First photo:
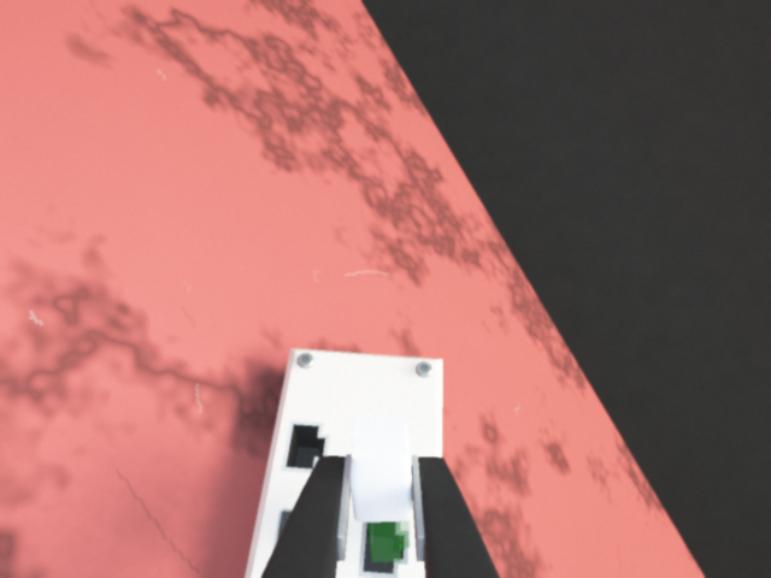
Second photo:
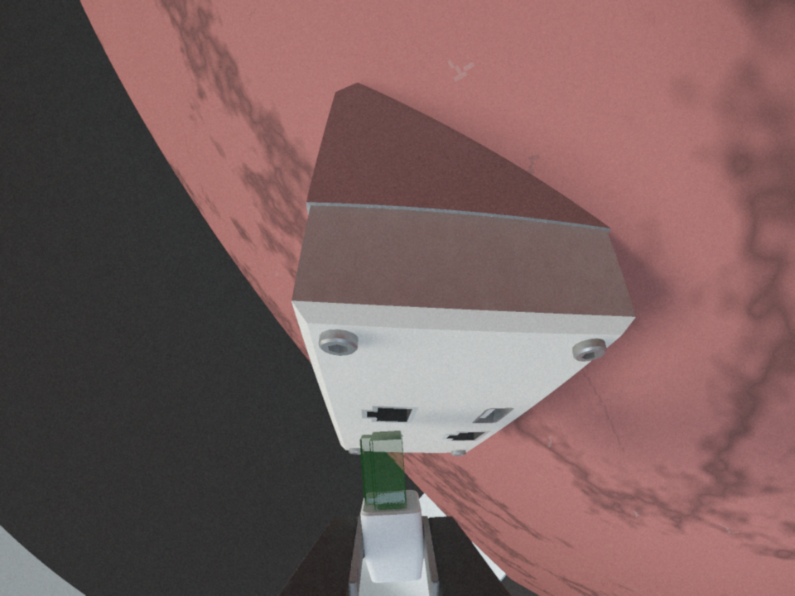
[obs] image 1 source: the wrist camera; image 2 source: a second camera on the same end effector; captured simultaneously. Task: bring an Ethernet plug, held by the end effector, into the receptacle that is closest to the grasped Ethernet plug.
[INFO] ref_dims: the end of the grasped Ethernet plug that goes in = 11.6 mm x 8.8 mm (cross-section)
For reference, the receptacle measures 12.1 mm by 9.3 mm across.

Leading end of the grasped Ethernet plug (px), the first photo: (386, 539)
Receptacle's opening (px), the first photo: (380, 545)
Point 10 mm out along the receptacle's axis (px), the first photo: (381, 533)
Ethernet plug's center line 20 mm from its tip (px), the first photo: (382, 479)
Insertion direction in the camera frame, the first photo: [-0.03, 0.62, 0.78]
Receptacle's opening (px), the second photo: (393, 415)
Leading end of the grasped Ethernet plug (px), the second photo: (386, 435)
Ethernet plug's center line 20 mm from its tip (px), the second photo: (392, 520)
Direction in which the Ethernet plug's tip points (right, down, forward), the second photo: [-0.06, -0.98, 0.17]
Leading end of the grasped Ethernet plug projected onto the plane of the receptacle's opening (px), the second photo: (386, 415)
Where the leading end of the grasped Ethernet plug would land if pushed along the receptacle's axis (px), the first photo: (386, 545)
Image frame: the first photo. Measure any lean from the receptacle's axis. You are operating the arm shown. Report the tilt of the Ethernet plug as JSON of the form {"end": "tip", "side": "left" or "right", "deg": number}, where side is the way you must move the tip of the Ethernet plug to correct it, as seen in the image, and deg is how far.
{"end": "tip", "side": "left", "deg": 5}
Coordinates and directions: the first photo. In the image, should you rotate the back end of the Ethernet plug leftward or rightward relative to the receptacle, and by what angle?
Rightward, 5°
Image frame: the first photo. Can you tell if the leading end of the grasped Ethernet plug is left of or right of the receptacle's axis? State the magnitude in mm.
1.4 mm right
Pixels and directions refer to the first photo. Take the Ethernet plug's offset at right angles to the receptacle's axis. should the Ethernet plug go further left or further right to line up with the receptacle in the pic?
further left
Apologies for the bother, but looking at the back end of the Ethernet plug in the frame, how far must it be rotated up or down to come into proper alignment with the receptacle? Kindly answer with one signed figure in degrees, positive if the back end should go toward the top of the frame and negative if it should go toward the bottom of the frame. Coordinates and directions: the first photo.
-21°
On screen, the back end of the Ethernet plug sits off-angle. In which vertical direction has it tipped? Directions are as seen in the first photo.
Up
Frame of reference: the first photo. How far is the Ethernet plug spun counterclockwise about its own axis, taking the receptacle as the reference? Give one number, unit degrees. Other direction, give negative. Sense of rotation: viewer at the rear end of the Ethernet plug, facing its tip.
4
